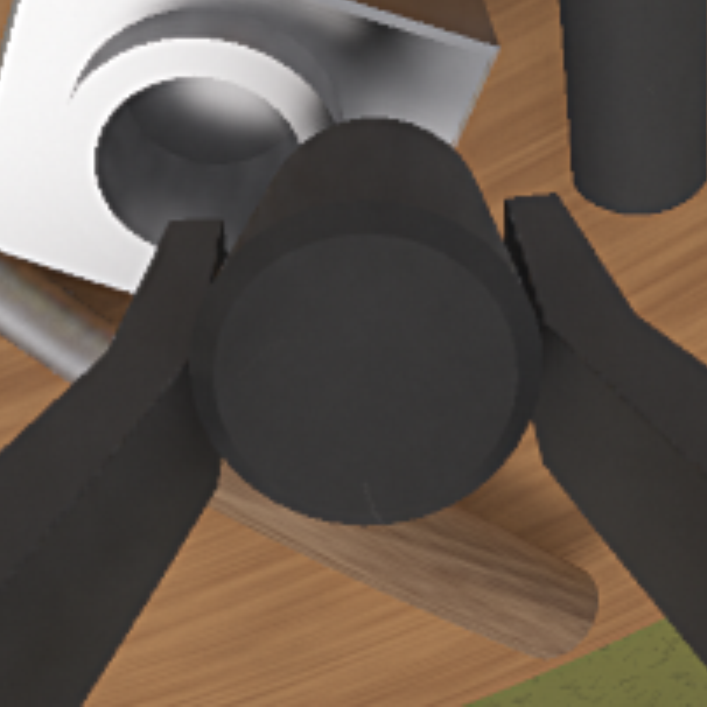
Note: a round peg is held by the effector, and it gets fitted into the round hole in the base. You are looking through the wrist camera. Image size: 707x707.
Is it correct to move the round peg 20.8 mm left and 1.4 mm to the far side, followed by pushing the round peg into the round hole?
Not yet. Swing the round peg's back end 5 degrees right and 22 degrees to the far side, pivoting on its tip. Then make that move, and guide it straight in.

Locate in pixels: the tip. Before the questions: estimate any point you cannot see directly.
(374, 223)

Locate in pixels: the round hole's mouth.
(198, 170)

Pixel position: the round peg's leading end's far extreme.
(366, 311)

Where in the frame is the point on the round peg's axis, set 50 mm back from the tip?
(366, 361)

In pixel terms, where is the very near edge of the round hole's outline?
(199, 76)

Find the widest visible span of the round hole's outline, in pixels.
213 px

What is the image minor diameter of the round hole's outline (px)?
179 px

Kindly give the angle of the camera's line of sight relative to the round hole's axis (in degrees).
31 degrees

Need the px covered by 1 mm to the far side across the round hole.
6.9

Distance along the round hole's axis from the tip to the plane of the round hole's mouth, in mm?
12.1 mm

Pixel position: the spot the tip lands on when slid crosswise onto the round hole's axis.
(189, 225)

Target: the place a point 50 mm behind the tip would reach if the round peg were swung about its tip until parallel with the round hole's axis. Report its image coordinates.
(400, 562)

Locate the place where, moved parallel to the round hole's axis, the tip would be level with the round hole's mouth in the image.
(370, 169)

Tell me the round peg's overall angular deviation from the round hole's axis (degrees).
22 degrees
